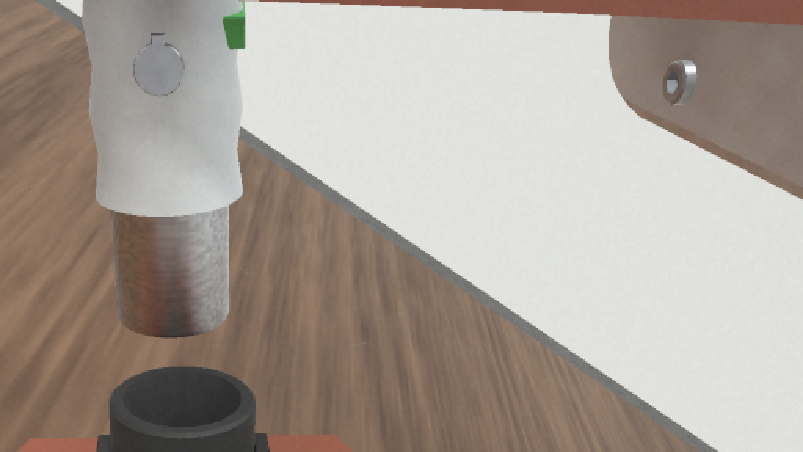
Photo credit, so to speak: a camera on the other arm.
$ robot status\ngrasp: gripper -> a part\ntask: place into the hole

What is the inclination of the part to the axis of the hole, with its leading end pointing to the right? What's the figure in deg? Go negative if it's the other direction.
1
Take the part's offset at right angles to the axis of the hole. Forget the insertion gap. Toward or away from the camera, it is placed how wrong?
Too far away from the camera
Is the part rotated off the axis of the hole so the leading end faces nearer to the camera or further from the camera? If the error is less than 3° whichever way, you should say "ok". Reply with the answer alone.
ok
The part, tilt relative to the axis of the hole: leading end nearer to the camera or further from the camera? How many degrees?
0°
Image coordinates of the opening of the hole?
(182, 397)
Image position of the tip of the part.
(173, 315)
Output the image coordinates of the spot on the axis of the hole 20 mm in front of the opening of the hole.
(181, 217)
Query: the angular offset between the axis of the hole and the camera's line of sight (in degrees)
62°
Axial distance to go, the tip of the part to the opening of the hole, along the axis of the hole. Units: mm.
6 mm
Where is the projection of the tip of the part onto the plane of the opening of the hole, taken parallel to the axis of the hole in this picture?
(174, 366)
